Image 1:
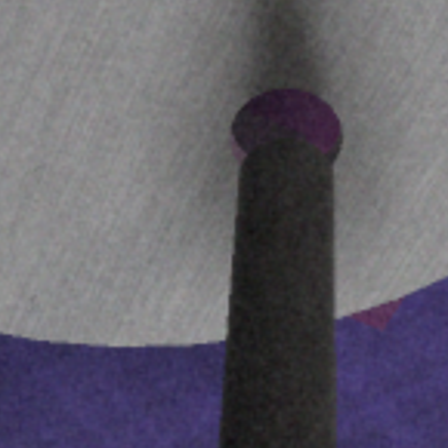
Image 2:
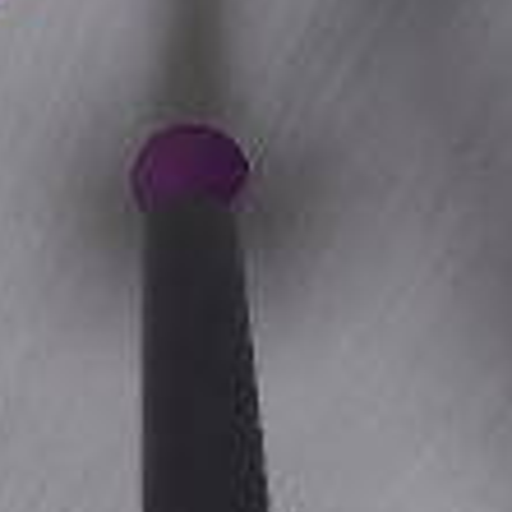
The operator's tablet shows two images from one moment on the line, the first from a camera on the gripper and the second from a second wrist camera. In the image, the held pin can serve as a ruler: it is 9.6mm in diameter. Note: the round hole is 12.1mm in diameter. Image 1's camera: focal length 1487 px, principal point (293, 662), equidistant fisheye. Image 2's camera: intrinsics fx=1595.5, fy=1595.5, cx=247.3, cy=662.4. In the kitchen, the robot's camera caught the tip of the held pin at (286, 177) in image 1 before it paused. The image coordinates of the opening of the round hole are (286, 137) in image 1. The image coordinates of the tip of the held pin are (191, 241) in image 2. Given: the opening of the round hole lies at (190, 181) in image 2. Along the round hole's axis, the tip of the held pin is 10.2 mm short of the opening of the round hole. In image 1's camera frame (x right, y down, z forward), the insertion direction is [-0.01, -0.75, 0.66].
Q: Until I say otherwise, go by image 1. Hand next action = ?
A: Swing the held pin's tail end 4 degrees to the near side, pivoting on its tip. Then slide it straight in.
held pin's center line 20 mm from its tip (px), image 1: (282, 298)
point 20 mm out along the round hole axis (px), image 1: (286, 234)
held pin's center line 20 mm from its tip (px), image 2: (197, 346)
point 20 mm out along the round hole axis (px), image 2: (191, 288)
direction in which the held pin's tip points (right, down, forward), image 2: [-0.05, -0.65, 0.75]
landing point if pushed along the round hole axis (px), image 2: (190, 188)
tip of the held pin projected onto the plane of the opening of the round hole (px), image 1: (286, 130)
